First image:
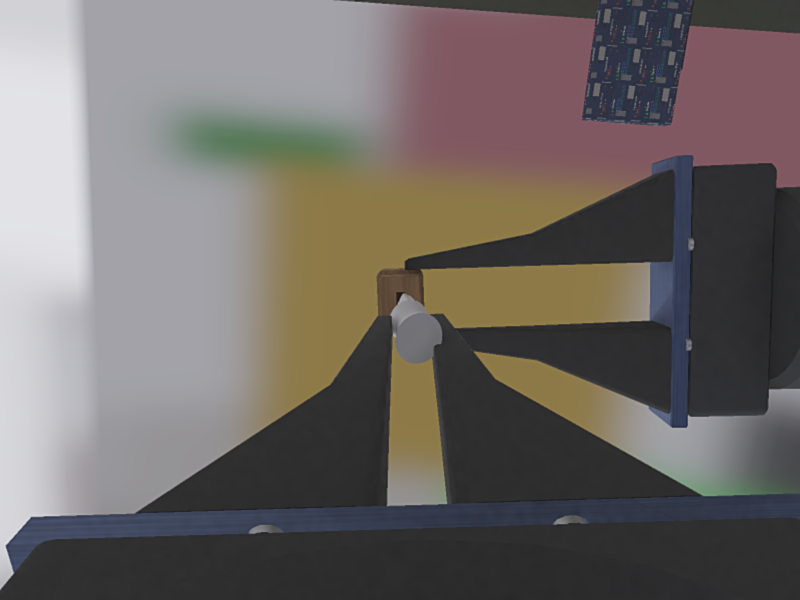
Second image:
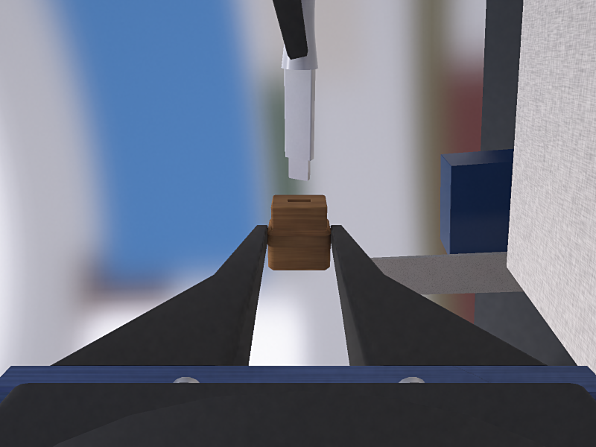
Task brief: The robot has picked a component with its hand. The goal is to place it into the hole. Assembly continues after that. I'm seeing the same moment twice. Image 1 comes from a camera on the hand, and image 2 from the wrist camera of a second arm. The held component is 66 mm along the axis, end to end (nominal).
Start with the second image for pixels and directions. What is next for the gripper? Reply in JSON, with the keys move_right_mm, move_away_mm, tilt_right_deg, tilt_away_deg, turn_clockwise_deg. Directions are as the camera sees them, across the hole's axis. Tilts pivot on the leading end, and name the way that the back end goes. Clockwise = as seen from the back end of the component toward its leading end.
{"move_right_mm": -0.1, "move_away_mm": -0.1, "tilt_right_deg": 0, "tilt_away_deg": 4, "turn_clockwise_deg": -26}
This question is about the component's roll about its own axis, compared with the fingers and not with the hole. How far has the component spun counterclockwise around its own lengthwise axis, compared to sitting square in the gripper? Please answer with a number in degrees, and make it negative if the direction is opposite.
-26
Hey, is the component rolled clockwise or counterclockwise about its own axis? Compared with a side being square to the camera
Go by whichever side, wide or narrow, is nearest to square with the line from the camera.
clockwise
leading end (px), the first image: (400, 306)
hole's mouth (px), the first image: (400, 303)
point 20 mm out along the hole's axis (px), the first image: (399, 311)
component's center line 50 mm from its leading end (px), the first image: (412, 328)
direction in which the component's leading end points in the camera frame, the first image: [-0.07, -0.11, 0.99]
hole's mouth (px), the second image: (299, 200)
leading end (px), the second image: (299, 178)
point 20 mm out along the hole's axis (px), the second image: (299, 144)
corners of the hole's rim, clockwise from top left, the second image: (287, 199), (310, 199), (311, 201), (287, 201)
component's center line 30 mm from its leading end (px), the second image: (299, 89)
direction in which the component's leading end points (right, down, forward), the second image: [0.00, 0.89, 0.45]
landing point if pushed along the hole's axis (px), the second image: (299, 200)
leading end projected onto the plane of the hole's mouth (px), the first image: (400, 303)
